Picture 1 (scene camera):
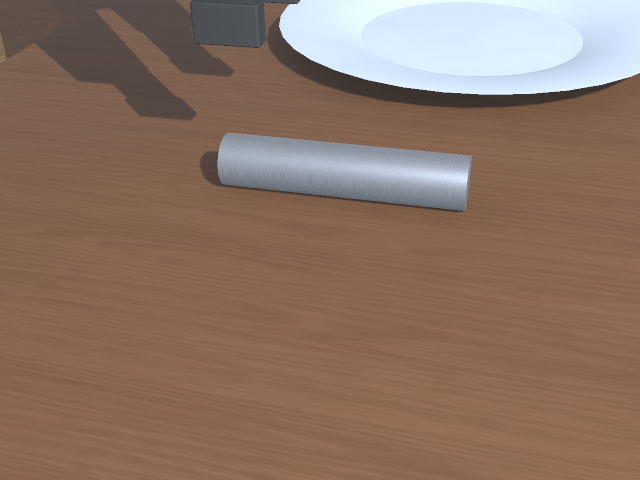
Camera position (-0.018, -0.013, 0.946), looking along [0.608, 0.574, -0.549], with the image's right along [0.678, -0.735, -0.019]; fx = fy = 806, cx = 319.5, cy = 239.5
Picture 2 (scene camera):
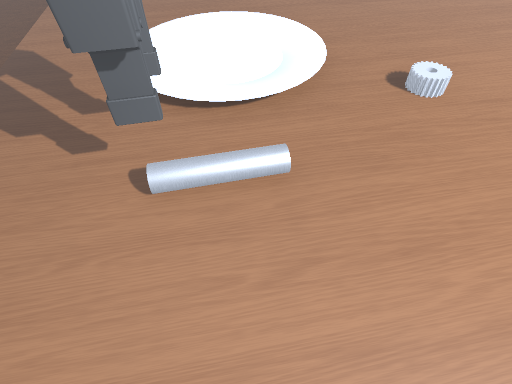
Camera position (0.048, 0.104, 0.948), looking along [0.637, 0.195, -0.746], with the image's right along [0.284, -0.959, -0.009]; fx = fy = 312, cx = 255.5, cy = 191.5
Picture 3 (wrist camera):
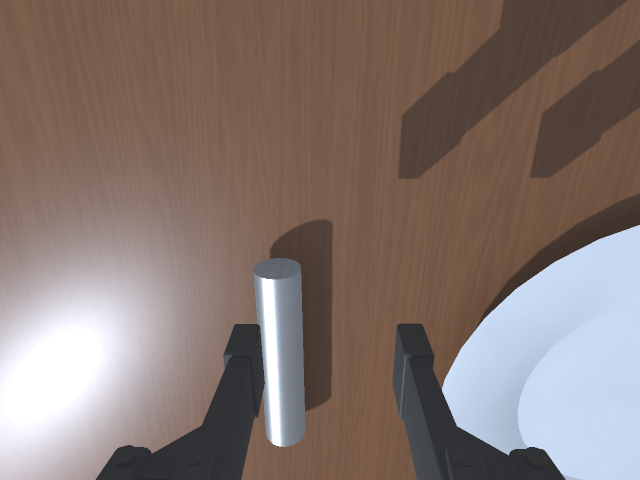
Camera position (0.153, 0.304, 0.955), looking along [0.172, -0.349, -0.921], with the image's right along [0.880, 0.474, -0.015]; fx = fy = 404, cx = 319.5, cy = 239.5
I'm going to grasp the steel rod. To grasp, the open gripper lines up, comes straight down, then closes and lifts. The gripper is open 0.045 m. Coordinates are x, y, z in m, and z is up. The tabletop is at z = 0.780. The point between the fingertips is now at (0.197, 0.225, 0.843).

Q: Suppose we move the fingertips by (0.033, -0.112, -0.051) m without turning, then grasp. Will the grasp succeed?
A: No

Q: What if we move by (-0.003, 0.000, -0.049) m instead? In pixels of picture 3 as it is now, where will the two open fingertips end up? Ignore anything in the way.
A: (272, 283) and (371, 283)

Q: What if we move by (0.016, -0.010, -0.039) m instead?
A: (297, 329) and (398, 329)

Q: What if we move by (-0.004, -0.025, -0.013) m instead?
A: (231, 373) and (345, 373)

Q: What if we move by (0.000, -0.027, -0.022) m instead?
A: (243, 366) and (351, 366)

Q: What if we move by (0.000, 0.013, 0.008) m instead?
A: (276, 342) and (420, 342)

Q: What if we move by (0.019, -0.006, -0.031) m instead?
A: (308, 335) and (414, 335)

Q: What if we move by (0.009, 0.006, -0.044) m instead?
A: (302, 288) and (404, 287)

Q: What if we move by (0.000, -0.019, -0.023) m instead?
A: (251, 351) and (360, 351)
